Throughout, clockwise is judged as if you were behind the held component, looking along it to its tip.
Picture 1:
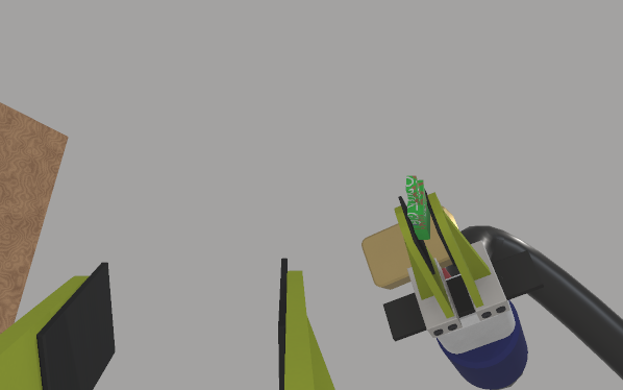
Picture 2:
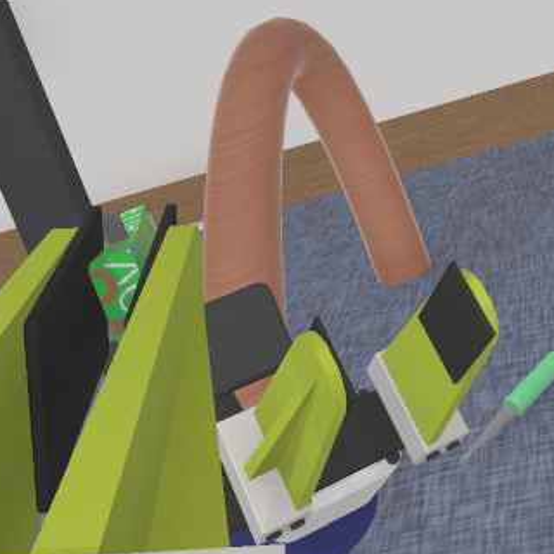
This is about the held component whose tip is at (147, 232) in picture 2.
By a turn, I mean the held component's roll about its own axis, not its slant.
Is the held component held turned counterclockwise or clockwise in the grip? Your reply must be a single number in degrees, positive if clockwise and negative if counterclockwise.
-19.2
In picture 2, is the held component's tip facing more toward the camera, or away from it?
Away
